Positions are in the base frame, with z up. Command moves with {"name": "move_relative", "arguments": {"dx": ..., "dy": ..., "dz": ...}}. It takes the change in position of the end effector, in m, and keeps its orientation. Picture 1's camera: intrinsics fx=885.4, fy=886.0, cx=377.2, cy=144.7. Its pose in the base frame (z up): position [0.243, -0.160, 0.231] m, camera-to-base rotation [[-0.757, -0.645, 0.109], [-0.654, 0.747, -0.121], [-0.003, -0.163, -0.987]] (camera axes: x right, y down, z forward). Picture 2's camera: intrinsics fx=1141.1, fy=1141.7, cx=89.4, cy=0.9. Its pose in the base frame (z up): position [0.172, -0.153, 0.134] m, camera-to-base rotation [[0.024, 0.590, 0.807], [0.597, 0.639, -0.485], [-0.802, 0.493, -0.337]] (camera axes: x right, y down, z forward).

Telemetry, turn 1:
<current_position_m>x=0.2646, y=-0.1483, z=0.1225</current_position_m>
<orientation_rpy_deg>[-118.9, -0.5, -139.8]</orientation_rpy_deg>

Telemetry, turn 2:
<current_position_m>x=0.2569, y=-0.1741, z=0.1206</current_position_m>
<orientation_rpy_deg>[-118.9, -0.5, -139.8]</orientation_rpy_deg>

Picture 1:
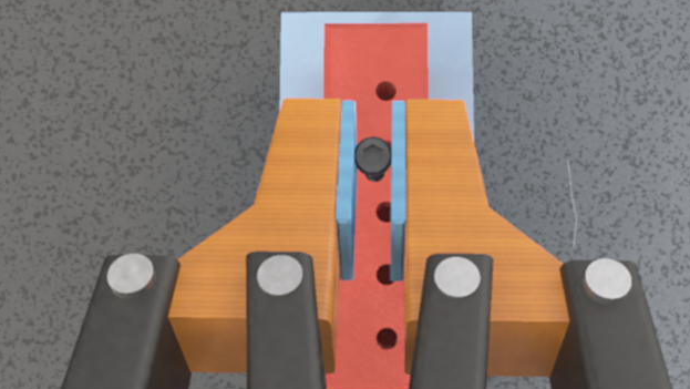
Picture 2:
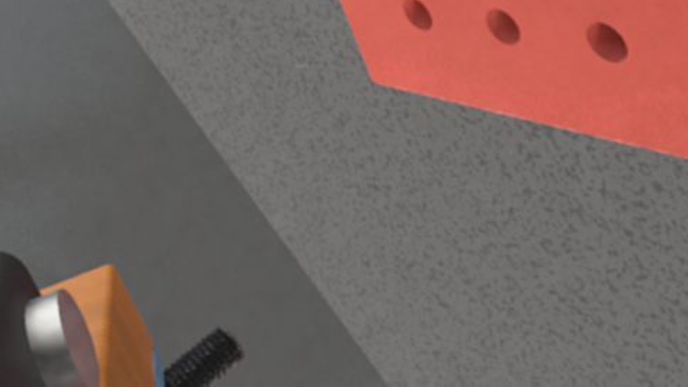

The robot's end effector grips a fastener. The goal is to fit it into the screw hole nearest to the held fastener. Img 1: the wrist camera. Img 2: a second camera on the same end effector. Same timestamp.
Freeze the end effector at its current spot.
{"name": "move_relative", "arguments": {"dx": 0.0000, "dy": 0.0000, "dz": 0.0000}}

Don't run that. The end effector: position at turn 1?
x=0.2646, y=-0.1483, z=0.1225

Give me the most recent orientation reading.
[-118.9, -0.5, -139.8]

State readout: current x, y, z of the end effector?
x=0.2569, y=-0.1741, z=0.1206

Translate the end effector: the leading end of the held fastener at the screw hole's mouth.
{"name": "move_relative", "arguments": {"dx": -0.0027, "dy": 0.0003, "dz": -0.0407}}
